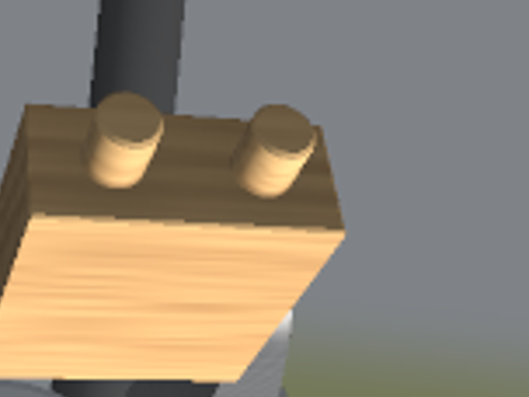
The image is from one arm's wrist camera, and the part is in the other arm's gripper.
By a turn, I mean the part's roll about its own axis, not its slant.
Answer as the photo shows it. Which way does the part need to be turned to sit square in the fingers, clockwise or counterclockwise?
Counterclockwise
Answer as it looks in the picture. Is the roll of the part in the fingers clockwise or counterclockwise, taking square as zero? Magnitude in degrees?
6° clockwise
